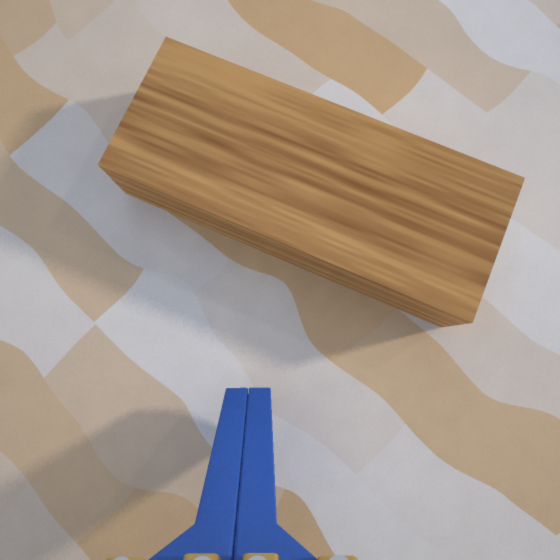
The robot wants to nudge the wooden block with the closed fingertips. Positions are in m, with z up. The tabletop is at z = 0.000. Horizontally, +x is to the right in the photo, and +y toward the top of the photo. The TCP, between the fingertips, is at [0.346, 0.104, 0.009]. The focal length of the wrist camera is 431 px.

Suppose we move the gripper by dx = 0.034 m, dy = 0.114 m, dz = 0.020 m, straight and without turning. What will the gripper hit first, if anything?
The wooden block

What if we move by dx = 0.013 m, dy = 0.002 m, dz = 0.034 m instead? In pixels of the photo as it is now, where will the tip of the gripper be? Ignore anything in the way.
[297, 419]
